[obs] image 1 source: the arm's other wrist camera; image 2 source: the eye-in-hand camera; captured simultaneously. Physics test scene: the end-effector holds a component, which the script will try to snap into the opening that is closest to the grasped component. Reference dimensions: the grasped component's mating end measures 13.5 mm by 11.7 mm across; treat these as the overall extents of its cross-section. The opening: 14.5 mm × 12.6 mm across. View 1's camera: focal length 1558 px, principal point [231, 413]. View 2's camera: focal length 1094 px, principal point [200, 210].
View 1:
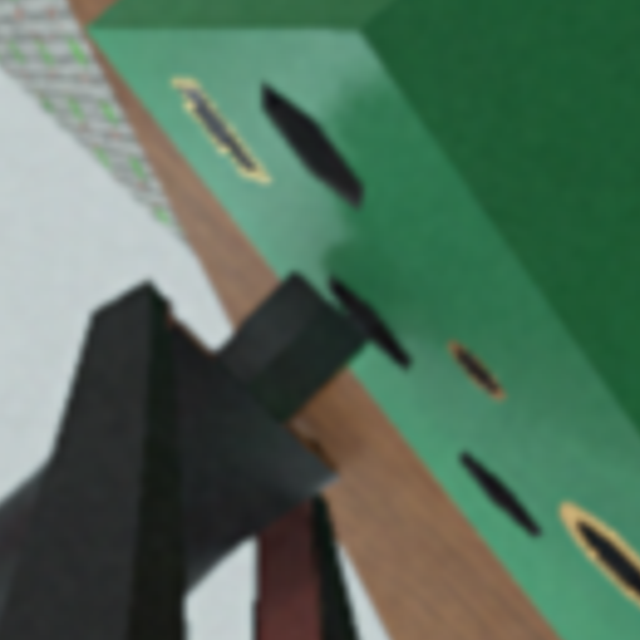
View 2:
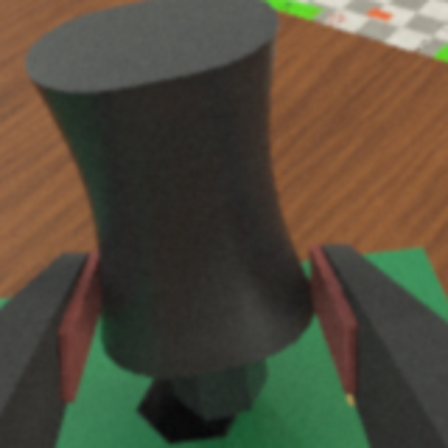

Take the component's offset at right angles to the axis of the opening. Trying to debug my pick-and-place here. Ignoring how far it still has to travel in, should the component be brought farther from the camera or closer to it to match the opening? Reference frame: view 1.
Farther

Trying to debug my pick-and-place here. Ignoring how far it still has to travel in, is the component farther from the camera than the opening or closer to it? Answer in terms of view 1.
Closer

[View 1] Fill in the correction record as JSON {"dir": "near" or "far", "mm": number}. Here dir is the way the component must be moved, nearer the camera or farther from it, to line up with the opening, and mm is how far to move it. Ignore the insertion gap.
{"dir": "far", "mm": 2}

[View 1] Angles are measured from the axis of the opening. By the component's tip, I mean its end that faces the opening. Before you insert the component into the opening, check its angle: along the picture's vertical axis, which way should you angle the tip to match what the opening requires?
Down

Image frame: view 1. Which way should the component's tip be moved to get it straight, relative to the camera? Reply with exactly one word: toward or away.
away

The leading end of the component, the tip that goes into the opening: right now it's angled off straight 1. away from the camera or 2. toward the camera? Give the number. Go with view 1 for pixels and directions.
2

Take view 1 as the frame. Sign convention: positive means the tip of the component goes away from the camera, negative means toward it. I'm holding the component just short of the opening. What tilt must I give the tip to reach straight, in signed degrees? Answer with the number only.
9

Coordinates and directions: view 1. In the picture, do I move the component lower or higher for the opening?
Move it lower in the picture.
